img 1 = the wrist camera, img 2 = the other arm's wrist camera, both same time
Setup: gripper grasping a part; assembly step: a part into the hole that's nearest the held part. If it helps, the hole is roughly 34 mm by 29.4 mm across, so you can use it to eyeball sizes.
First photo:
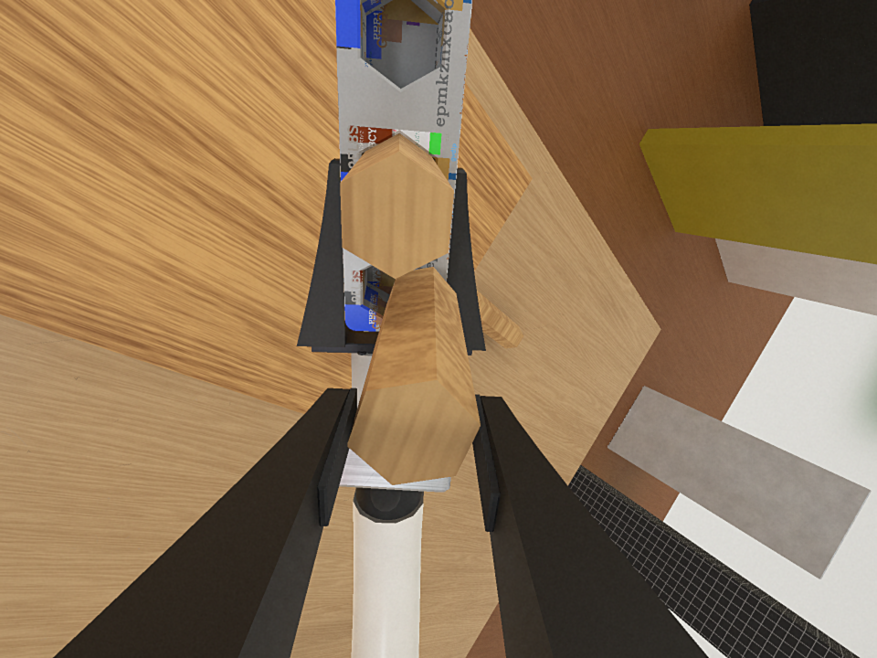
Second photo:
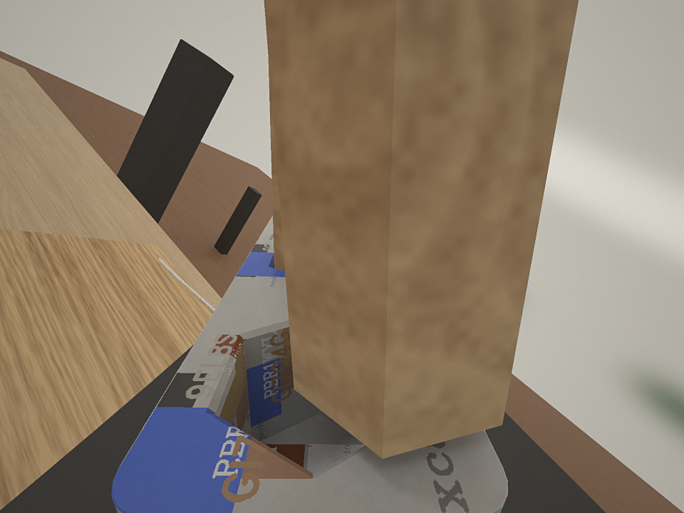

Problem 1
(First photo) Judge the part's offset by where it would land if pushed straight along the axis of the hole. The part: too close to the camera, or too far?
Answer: Too far
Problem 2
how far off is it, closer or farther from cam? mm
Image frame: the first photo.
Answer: farther, 4 mm
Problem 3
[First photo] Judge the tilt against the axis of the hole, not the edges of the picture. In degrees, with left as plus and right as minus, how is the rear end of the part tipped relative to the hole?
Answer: +4°
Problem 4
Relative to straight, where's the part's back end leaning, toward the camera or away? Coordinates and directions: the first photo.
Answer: It's leaning toward the camera.
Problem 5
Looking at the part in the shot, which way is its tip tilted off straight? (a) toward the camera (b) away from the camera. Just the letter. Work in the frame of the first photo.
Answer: b
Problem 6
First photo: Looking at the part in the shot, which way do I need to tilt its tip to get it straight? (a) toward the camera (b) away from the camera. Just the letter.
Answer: a
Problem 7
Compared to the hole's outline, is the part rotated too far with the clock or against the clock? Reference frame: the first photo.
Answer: with
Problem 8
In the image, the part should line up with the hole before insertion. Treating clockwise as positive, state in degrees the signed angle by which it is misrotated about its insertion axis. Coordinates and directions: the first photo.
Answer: +16°
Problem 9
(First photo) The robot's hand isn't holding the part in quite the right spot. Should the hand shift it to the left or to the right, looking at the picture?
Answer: It should shift it to the left.
